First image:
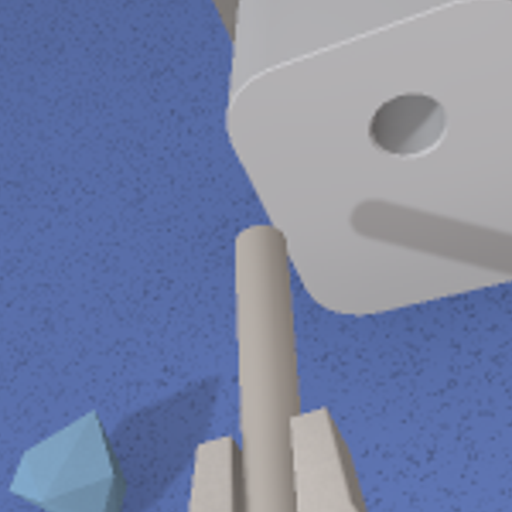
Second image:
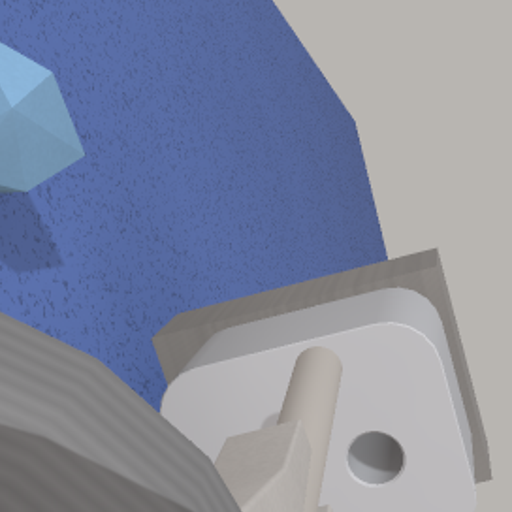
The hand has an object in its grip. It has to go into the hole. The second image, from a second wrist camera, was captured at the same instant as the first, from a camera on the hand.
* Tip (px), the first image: x=260, y=245
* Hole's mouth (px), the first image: x=408, y=127
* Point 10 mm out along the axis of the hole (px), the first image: x=410, y=169
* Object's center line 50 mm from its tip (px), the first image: x=275, y=494
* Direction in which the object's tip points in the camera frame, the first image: [0.01, -0.82, 0.57]
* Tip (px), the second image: x=318, y=368
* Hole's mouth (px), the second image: x=375, y=459
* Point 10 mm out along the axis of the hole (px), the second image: x=371, y=480
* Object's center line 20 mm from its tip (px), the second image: x=306, y=417
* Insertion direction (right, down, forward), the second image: [0.05, -0.28, 0.96]
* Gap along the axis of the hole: 14.5 mm
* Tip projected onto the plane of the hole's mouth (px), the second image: x=328, y=345
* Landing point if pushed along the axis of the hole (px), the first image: x=264, y=185
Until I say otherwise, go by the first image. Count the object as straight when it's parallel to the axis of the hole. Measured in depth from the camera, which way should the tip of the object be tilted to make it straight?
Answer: Toward the camera
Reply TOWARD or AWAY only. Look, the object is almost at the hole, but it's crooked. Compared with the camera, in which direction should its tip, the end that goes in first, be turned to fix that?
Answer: TOWARD
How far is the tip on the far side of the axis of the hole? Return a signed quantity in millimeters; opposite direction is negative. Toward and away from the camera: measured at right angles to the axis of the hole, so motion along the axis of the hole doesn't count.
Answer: 10.7
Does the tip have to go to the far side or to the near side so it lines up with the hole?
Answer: Near side
